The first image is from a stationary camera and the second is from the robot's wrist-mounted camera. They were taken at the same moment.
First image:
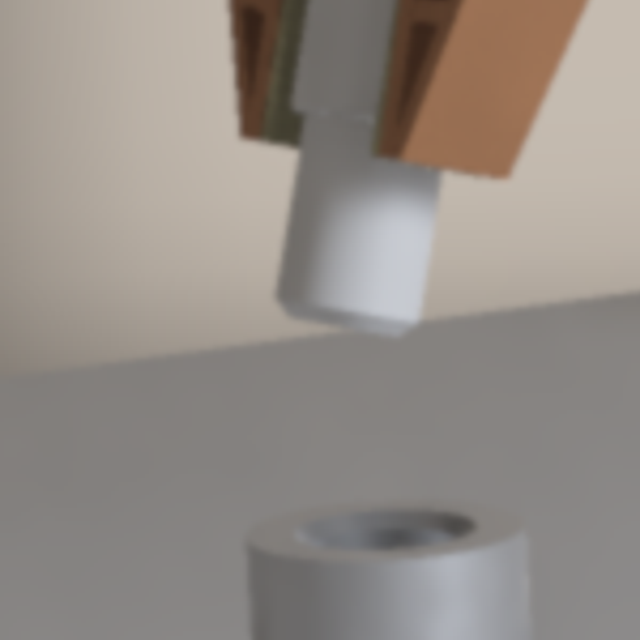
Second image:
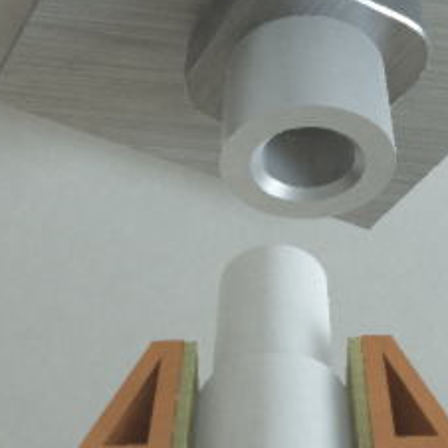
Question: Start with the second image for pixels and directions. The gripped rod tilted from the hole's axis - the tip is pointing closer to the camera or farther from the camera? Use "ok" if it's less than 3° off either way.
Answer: Farther
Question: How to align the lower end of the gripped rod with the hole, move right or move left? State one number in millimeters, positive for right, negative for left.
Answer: 6
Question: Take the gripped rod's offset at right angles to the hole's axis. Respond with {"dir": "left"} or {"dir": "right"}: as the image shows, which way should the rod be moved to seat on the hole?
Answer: {"dir": "right"}
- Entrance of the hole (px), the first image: (385, 529)
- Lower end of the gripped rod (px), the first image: (343, 327)
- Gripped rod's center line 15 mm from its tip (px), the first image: (364, 200)
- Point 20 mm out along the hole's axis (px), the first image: (375, 357)
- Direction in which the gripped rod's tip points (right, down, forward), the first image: [-0.17, 0.97, -0.16]
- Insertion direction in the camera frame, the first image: [0.05, 1.00, -0.01]
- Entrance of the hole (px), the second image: (308, 165)
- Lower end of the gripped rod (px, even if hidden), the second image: (273, 277)
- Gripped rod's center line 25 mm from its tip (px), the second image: (272, 411)
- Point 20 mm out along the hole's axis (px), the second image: (311, 262)
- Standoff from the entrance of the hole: 23 mm
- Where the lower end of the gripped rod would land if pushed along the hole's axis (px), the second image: (273, 165)
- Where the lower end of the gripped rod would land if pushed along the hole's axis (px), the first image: (354, 521)
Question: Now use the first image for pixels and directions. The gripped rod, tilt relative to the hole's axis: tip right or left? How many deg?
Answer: Left, 12°
